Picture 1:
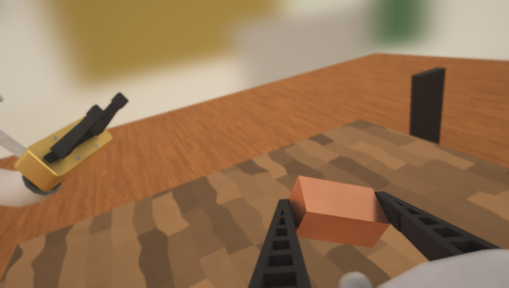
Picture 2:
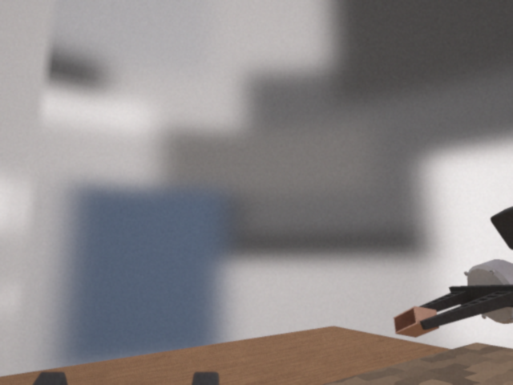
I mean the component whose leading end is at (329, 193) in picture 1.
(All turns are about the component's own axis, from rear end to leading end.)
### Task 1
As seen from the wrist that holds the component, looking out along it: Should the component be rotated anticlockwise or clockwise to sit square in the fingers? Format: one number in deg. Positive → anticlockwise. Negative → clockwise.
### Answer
19.1

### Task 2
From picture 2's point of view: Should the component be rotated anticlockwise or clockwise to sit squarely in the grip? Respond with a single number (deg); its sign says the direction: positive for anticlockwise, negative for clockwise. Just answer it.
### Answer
-19.1

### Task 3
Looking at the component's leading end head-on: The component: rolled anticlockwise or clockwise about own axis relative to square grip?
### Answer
anticlockwise

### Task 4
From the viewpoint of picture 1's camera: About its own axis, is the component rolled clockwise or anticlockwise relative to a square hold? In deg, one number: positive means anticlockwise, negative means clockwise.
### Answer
-19.1
